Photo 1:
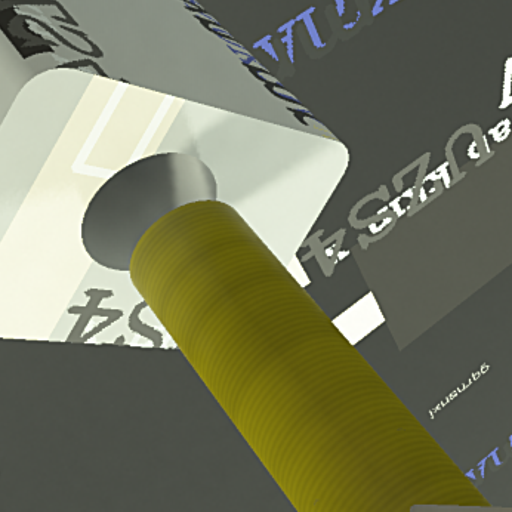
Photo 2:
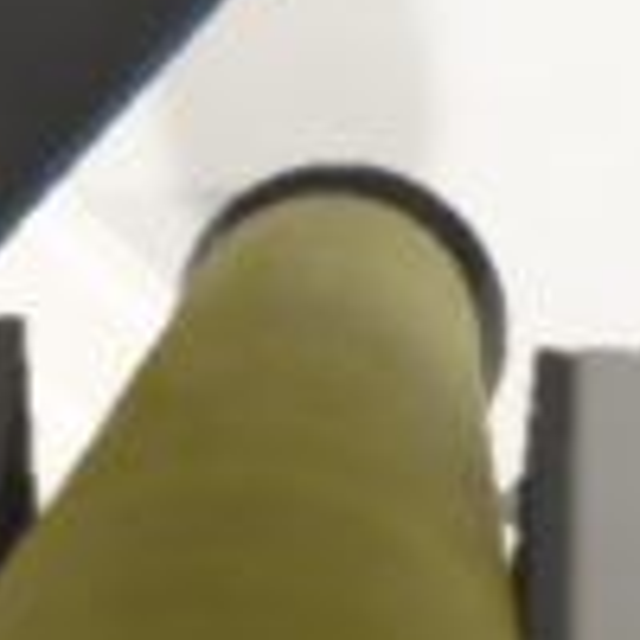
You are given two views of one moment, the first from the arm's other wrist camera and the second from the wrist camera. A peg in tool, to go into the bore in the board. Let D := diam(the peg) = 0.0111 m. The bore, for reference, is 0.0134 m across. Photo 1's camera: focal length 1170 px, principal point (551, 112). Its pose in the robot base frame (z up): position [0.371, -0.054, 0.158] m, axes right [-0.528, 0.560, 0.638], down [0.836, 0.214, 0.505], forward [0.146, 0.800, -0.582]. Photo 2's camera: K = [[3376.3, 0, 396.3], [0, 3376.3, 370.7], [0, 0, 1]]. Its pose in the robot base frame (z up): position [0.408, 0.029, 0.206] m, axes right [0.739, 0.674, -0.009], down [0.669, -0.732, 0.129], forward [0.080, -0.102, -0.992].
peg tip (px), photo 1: (188, 250)
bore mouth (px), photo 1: (151, 212)
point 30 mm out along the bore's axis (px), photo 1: (315, 420)
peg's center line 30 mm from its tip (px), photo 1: (366, 475)
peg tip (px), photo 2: (329, 343)
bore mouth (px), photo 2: (339, 332)
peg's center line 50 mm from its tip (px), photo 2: (267, 612)
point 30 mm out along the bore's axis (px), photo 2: (313, 447)
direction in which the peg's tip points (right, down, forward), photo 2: [0.01, -0.13, 0.99]
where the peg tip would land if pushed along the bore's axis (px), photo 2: (334, 321)
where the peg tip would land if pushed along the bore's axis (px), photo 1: (155, 209)

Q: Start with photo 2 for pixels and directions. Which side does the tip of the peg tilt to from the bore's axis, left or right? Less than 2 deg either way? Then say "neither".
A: neither

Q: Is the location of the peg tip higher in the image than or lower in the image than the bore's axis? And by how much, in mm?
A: higher, 0.4 mm

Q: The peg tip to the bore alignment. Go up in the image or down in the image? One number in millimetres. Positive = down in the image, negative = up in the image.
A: 0.4

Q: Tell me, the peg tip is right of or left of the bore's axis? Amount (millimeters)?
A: left, 0.2 mm

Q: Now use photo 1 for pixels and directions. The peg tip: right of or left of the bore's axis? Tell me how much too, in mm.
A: right, 0.4 mm

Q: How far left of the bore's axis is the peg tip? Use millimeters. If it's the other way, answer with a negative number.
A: -0.4
